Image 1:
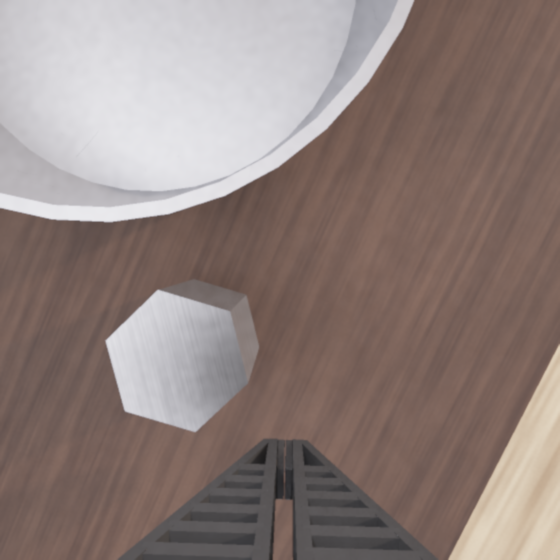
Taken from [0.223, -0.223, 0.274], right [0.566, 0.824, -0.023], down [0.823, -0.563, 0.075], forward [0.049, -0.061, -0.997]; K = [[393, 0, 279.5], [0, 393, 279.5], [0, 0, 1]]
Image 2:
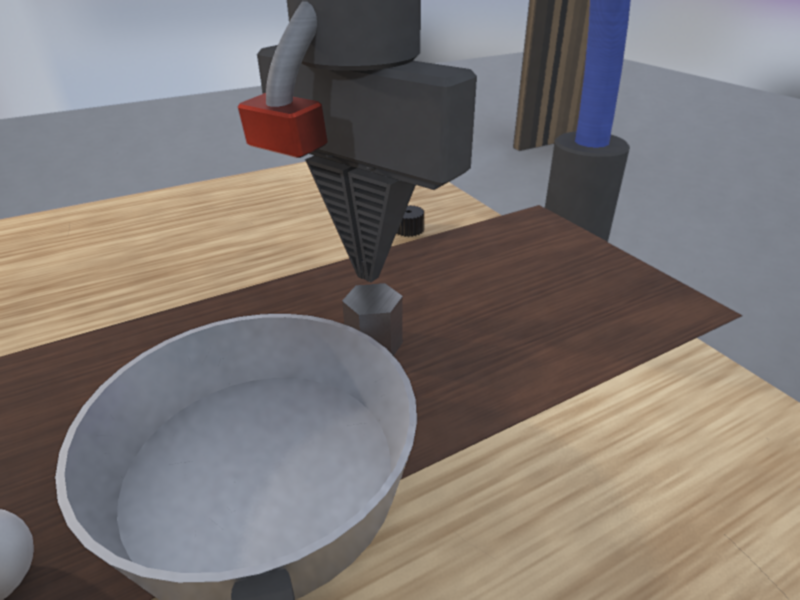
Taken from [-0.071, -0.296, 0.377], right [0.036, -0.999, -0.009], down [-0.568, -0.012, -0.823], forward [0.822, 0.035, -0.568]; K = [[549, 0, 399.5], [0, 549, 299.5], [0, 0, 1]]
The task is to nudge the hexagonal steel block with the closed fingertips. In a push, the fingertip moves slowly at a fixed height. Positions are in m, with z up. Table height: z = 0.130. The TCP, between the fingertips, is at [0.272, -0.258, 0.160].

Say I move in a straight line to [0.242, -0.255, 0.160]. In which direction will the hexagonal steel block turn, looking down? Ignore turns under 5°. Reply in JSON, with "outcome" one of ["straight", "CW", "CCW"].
{"outcome": "CCW"}

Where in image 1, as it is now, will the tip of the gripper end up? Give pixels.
[235, 366]

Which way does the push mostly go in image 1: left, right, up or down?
up

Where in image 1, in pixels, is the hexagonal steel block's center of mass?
[194, 344]

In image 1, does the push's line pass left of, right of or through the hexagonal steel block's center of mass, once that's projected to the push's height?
Right of it
